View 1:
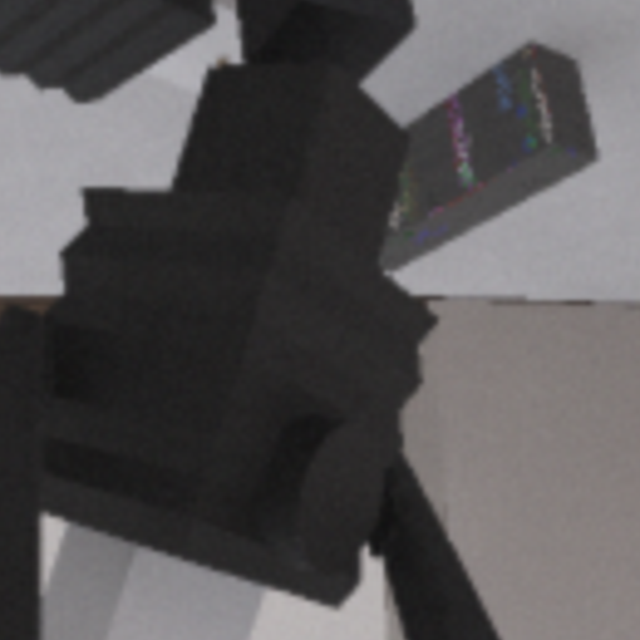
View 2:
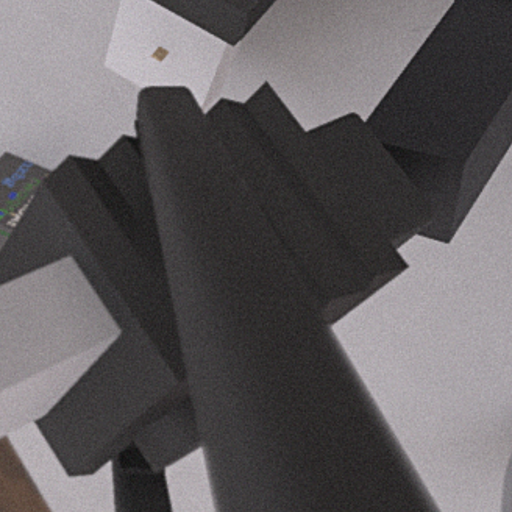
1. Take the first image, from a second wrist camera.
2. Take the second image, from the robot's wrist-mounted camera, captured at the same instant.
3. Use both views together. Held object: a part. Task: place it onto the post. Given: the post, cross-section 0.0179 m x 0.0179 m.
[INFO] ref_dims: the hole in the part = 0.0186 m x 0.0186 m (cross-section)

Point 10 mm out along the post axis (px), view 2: (376, 227)

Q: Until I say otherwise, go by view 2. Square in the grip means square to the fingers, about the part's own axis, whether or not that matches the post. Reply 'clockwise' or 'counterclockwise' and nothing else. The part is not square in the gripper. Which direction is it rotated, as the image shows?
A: clockwise

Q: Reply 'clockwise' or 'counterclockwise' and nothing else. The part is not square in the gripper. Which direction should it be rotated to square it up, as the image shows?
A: counterclockwise
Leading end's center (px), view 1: (311, 101)
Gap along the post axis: 5.6 mm
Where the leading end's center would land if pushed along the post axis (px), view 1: (306, 67)
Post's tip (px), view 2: (402, 190)

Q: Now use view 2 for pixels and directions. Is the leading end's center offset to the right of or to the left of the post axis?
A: Left

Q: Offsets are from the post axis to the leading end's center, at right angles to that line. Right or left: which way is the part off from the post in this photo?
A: It's off to the left.

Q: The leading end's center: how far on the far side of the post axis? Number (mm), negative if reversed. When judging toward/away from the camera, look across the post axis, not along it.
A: 1.6
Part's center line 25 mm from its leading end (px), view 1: (263, 265)

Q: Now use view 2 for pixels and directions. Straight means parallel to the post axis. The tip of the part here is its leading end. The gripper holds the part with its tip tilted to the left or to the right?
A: The tip is tilted to the right.

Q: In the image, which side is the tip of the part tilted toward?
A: Right
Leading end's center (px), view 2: (354, 199)
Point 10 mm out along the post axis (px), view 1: (337, 109)
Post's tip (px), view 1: (328, 47)
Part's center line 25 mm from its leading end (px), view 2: (253, 247)

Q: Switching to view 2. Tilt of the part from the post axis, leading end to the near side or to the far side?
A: Far side

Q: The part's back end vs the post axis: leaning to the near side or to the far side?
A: Near side
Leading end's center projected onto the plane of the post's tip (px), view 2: (368, 179)

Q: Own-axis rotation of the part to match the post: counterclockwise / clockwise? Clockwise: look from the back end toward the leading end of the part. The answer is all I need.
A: Counterclockwise

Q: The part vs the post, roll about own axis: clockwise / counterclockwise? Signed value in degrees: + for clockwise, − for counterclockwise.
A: 30
